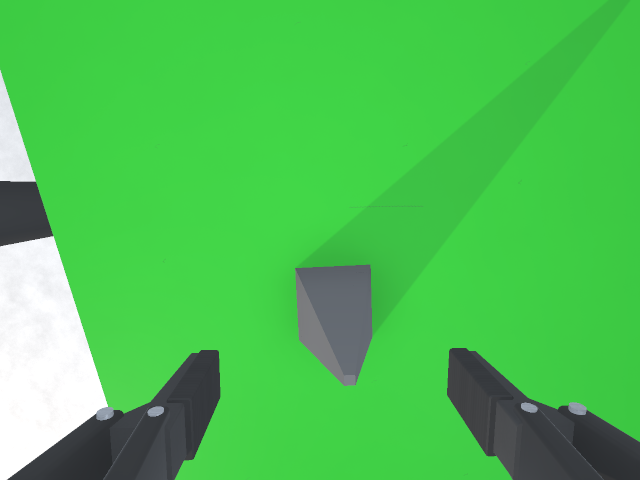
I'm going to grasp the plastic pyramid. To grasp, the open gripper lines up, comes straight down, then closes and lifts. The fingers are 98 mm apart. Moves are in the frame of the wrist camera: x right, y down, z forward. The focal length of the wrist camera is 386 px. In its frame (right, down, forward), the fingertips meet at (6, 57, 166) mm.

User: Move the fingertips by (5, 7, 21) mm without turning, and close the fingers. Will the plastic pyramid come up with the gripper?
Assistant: Yes
